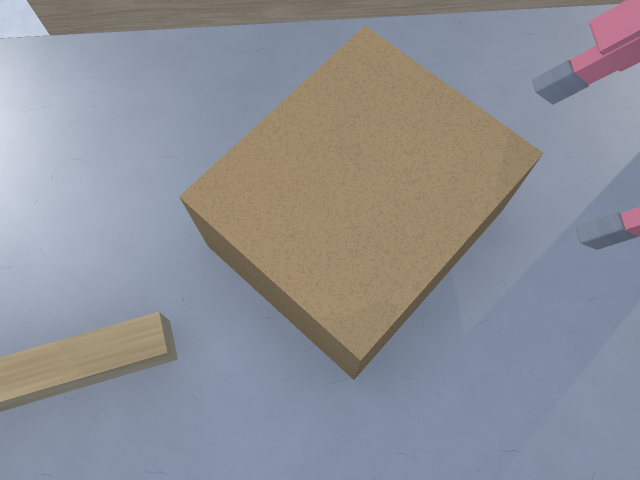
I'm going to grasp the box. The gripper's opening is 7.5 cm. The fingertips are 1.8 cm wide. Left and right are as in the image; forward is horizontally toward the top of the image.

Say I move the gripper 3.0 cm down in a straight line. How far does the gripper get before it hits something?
All the way
